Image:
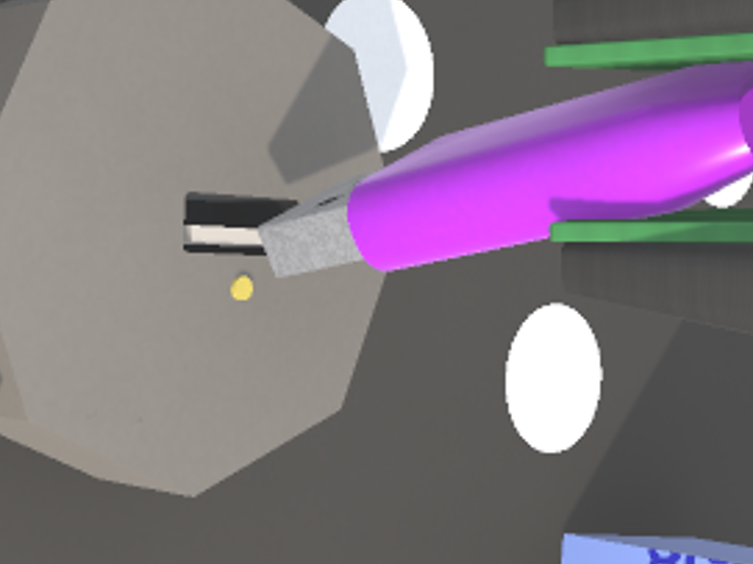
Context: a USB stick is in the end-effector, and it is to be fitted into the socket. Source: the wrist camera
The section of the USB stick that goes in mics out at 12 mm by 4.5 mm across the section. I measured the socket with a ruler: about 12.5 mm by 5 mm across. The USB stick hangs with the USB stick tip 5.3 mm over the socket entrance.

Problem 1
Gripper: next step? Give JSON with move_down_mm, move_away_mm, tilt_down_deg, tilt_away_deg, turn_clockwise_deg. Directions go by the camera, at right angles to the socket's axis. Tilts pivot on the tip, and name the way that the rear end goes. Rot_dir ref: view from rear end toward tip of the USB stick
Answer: {"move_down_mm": -0.1, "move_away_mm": -3.1, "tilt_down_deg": 9, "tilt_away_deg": 0, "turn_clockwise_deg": 25}
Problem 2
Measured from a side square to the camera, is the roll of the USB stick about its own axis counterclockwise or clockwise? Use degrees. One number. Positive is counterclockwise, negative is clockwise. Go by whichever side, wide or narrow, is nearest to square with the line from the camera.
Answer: 12
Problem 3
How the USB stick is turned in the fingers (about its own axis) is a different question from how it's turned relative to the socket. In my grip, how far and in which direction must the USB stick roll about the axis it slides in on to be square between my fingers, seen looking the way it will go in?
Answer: 19° clockwise
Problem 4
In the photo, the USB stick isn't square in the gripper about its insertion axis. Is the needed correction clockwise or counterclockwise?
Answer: Clockwise
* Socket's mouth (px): (243, 225)
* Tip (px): (312, 226)
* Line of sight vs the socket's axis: 39°
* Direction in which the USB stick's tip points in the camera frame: [-0.68, 0.21, 0.70]
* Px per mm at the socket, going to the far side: 9.2
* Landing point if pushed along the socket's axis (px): (271, 226)
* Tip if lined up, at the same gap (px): (284, 225)
